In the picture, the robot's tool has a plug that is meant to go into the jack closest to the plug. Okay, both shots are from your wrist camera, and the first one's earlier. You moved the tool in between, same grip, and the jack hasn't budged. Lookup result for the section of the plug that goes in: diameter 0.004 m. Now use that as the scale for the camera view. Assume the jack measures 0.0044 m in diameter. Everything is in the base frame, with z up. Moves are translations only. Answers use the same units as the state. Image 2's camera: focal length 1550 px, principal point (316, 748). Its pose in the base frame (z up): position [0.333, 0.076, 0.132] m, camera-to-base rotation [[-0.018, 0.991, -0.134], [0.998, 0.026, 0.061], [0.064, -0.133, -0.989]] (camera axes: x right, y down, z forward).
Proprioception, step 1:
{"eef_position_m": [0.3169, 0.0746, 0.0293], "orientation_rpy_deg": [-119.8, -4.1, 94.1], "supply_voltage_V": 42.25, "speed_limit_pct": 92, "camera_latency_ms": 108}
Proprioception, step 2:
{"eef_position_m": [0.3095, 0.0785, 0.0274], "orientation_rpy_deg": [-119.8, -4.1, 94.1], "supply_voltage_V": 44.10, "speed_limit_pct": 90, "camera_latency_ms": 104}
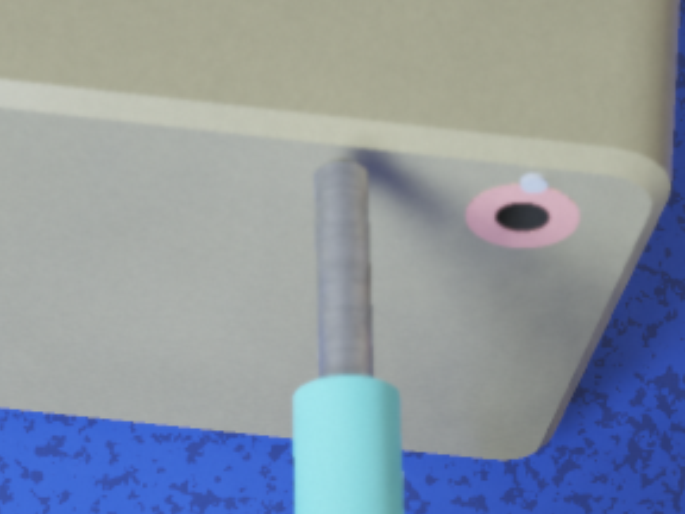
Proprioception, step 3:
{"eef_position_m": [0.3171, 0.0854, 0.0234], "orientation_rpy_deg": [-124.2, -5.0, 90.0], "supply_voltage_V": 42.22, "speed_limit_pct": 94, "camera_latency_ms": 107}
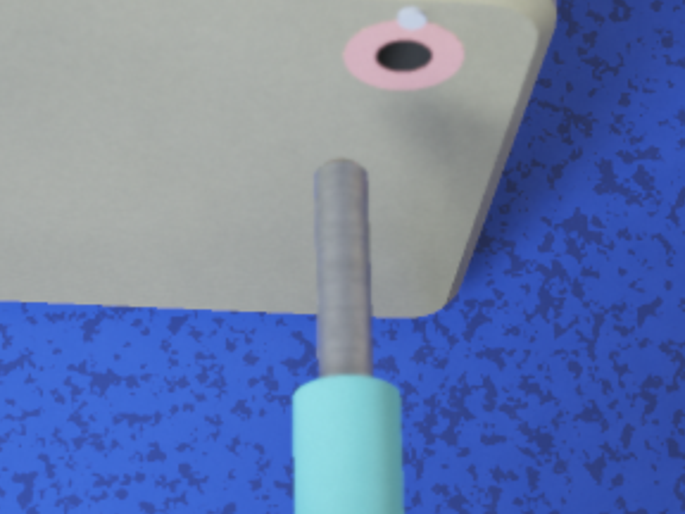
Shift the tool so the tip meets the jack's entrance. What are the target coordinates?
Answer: [0.3079, 0.0900, 0.0235]

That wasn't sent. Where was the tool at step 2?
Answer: [0.3095, 0.0785, 0.0274]
